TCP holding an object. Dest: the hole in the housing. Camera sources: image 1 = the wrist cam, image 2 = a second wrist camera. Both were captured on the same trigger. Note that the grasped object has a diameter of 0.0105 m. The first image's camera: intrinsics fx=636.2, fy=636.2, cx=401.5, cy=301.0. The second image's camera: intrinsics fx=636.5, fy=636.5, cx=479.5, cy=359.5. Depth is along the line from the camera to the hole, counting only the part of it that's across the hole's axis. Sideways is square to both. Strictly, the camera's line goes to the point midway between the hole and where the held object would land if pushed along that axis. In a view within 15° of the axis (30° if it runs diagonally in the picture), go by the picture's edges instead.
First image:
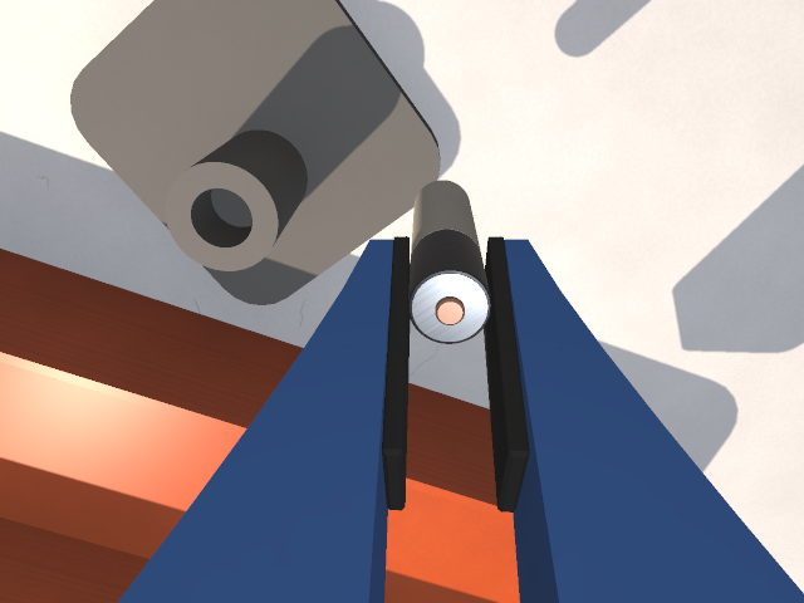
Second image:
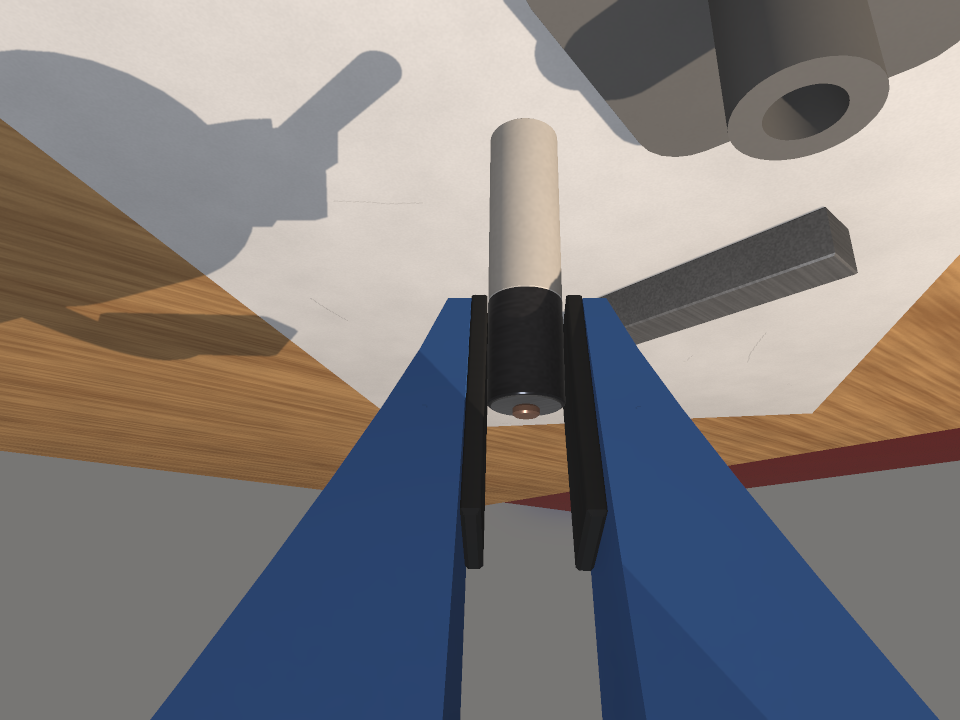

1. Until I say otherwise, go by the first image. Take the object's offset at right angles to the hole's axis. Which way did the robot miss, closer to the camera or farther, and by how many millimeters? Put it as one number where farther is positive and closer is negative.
-22 mm

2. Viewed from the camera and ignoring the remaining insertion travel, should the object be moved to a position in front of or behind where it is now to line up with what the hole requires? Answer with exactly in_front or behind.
behind

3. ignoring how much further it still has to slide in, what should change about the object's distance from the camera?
make it farther

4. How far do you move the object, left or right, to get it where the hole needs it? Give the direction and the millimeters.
37 mm left

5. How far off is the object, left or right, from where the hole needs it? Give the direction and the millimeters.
37 mm right
